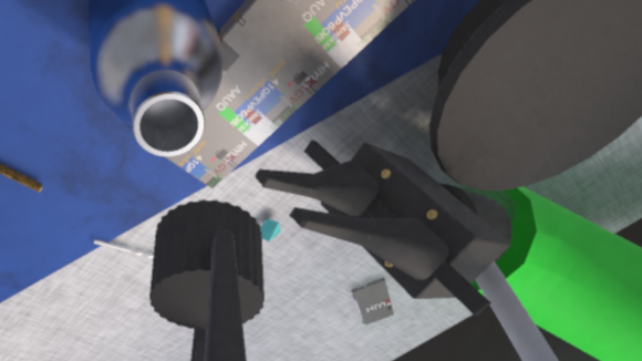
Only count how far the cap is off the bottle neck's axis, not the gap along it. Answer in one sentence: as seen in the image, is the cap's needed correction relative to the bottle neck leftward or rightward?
Its needed correction is leftward.

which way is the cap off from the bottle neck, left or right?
right

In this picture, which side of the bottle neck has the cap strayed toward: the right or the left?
It has strayed toward the right.

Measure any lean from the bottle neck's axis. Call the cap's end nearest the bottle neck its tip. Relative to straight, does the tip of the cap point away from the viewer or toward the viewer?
toward

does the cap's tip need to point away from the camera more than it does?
yes

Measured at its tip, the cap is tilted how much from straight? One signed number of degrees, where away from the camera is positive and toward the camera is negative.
-5°

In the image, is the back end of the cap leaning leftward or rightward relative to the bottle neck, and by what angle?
Leftward, 11°
